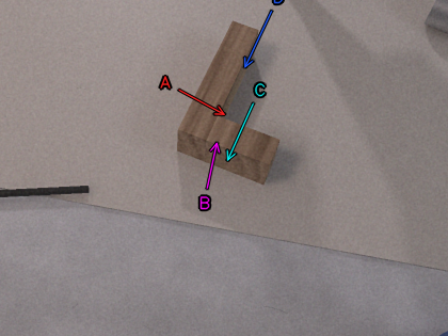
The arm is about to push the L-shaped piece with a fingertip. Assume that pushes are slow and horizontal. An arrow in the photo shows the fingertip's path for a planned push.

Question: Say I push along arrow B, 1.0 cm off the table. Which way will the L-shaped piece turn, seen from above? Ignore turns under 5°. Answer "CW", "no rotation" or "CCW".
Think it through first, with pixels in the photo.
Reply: The push goes from [207, 188] to [216, 143].
In the photo, it goes mostly up.
The center of mass is at [225, 107]. Projected to the push's height, it's at [224, 111].
The push's line passes through the center of mass.
Pushing up, through the center of mass, slides it with almost no turn.
Answer: no rotation
